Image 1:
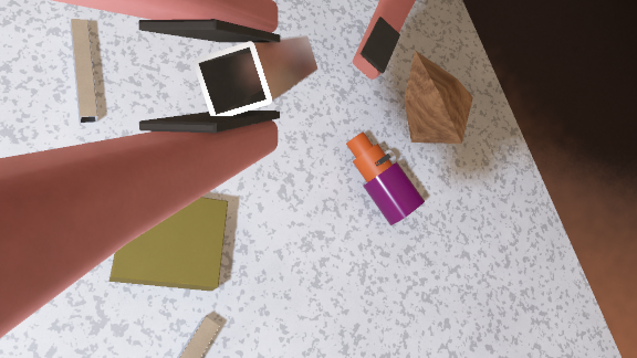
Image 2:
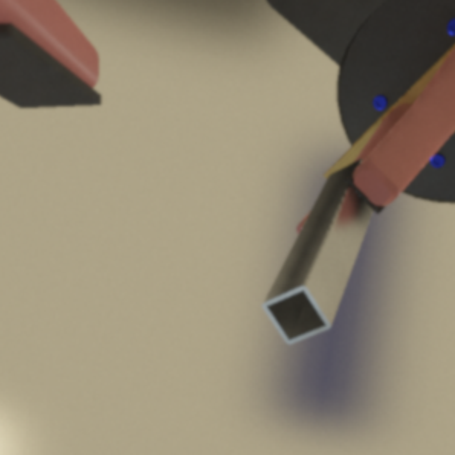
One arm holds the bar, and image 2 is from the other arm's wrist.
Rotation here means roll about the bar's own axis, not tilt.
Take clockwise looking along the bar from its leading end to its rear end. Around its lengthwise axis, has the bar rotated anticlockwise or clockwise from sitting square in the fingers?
clockwise

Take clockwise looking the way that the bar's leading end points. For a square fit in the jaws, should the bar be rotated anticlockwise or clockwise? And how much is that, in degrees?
clockwise, 17°
